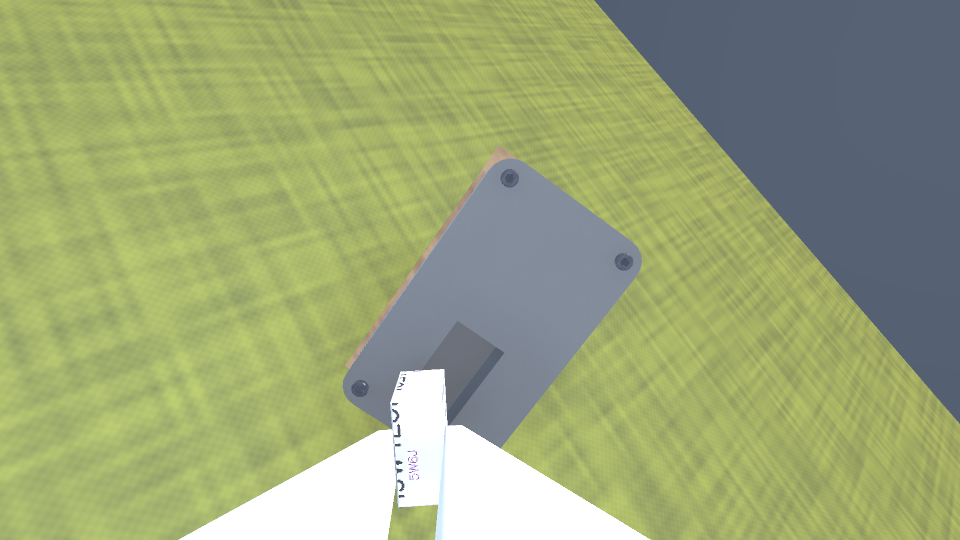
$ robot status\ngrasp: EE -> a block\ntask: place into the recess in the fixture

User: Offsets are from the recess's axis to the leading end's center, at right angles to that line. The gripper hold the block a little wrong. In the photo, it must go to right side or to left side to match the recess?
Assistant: Right side
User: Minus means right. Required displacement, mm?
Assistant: -5 mm
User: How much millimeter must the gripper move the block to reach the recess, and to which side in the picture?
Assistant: 5 mm to the right
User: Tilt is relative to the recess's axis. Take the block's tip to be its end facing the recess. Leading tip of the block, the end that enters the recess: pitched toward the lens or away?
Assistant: Away
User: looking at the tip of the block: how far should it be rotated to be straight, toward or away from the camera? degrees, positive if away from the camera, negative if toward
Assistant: -3°
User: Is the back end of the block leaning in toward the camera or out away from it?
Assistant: toward
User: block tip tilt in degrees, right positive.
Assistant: -2
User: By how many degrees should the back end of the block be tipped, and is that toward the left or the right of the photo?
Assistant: 2°, toward the left.
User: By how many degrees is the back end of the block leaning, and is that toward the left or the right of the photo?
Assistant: 2°, toward the right.
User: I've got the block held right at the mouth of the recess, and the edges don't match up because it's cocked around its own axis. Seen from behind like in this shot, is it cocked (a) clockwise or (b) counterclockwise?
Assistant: b
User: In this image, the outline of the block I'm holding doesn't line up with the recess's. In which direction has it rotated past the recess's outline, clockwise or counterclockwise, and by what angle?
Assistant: Counterclockwise, 38°.
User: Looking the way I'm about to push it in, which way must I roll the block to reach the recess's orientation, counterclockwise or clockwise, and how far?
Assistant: Clockwise, 38°.
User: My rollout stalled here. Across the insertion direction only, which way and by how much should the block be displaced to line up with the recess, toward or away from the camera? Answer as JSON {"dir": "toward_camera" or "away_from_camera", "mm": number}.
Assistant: {"dir": "toward_camera", "mm": 11}
